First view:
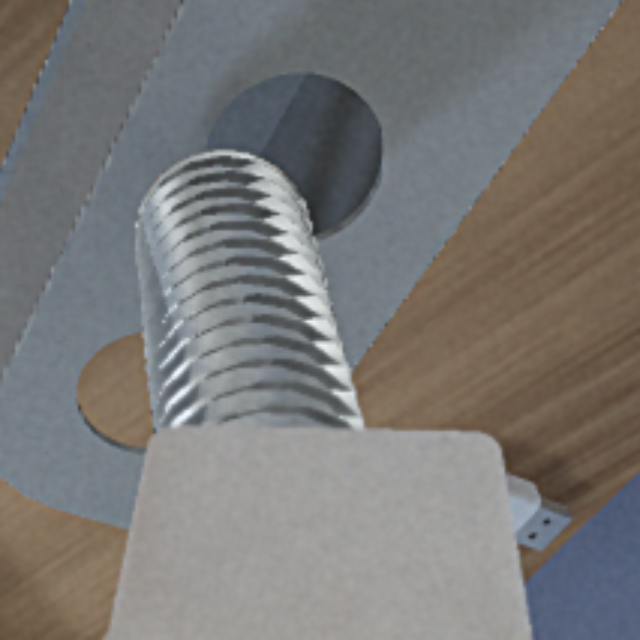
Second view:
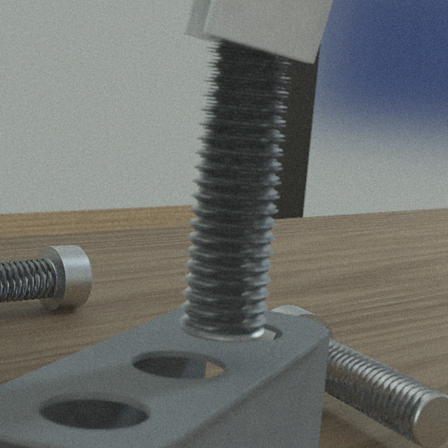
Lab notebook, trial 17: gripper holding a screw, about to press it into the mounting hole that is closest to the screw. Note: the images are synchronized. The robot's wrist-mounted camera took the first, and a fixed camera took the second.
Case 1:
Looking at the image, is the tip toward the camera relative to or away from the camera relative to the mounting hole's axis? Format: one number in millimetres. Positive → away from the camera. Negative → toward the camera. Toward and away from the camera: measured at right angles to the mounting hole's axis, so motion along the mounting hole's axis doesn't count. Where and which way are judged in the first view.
1.1
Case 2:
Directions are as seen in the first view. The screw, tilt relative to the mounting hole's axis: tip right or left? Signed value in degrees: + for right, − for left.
0
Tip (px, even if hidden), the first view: (221, 226)
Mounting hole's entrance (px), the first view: (295, 164)
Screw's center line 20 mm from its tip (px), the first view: (240, 331)
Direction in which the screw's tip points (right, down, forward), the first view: [-0.15, -0.76, 0.64]
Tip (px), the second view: (221, 331)
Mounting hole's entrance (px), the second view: (178, 364)
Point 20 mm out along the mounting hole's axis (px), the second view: (186, 277)
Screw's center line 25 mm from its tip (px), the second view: (232, 223)
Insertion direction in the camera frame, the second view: [-0.09, 0.98, 0.16]
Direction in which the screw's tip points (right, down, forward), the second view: [-0.10, 0.98, 0.16]
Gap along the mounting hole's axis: 7.3 mm
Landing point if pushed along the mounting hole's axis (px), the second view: (219, 361)
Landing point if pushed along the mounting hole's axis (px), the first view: (215, 193)
